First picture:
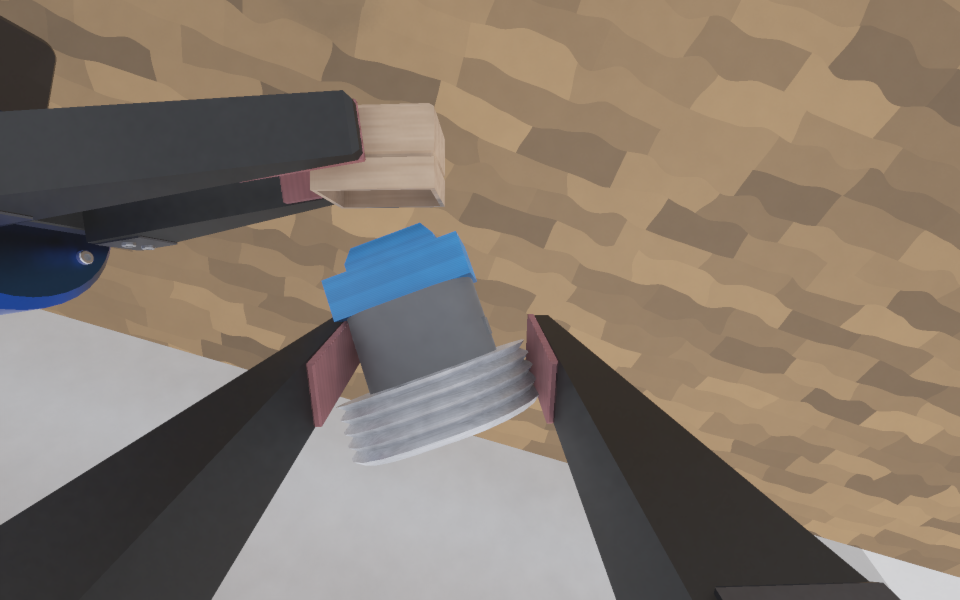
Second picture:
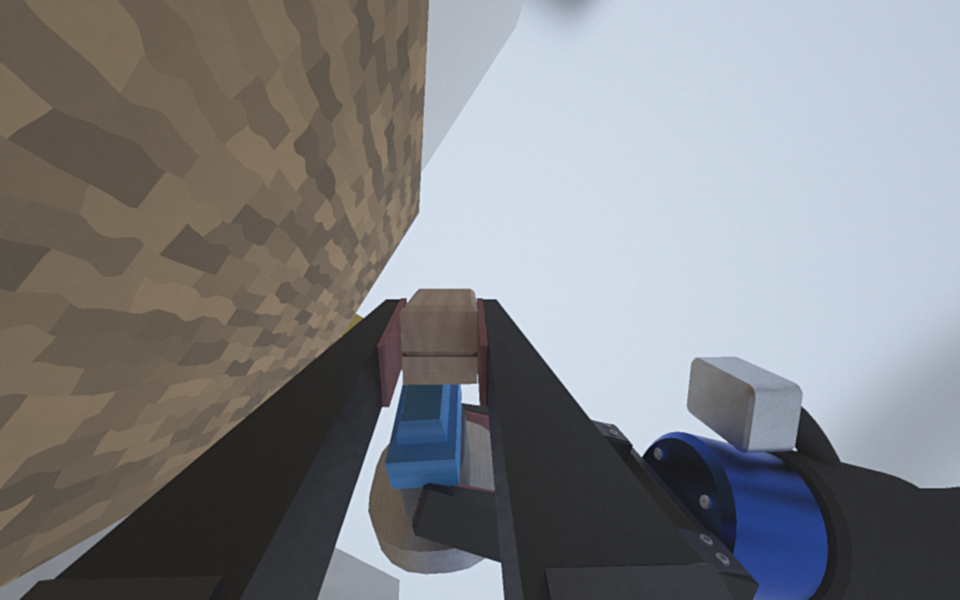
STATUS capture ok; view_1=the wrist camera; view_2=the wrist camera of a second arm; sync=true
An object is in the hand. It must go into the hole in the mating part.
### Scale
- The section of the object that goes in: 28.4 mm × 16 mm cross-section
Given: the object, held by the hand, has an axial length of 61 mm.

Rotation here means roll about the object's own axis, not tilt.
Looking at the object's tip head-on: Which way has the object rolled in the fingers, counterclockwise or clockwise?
Clockwise
